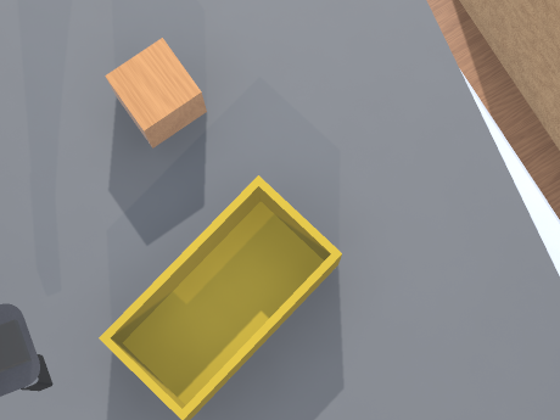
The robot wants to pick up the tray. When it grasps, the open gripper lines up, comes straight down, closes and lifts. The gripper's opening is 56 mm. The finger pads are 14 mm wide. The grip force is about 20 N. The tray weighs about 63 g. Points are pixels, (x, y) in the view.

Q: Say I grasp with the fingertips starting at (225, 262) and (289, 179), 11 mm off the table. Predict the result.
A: It's held firmly, and lifts cleanly.
